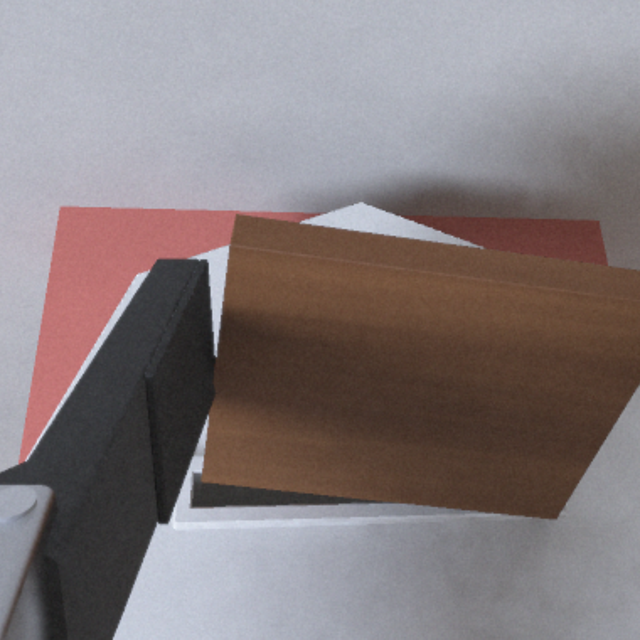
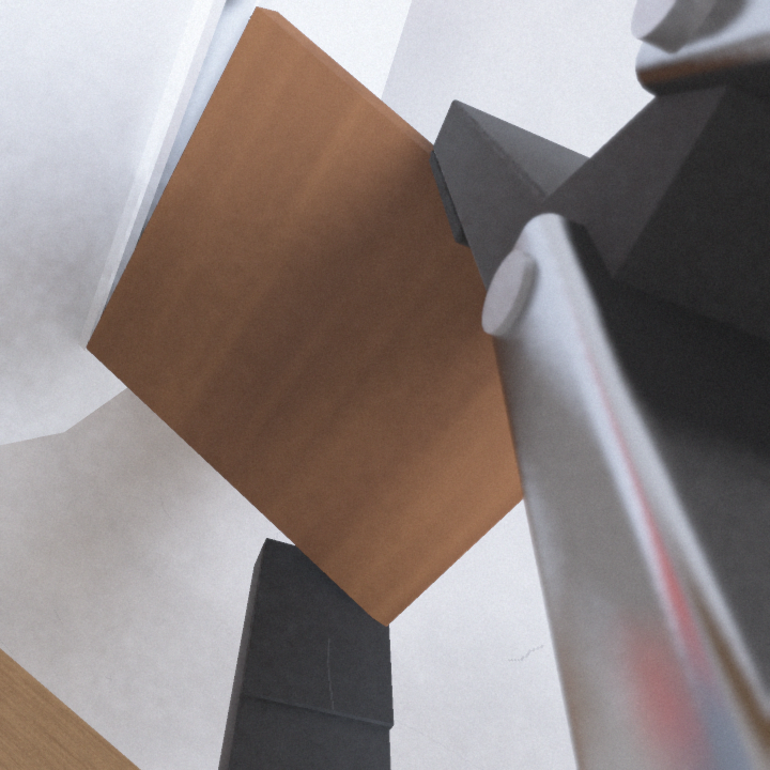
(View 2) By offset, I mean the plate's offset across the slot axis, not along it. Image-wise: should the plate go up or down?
Up

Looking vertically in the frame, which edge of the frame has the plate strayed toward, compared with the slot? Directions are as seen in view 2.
The bottom edge

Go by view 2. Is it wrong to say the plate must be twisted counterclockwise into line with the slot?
No

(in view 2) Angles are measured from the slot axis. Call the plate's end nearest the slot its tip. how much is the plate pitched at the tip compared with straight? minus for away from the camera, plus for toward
+3°

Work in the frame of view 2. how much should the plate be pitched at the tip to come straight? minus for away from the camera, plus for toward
-3°
